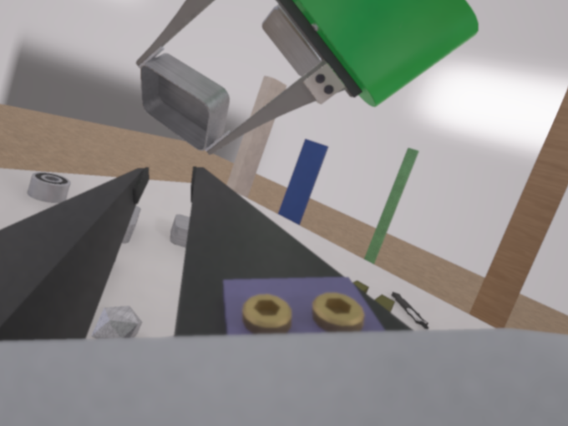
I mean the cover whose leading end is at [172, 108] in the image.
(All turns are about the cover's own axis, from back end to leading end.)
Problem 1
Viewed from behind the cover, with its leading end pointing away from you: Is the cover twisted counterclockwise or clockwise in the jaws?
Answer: clockwise
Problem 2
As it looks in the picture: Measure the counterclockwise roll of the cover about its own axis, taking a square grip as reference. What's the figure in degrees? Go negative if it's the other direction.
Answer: 28
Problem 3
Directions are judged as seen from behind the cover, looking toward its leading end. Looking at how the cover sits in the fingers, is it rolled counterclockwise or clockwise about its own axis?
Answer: clockwise
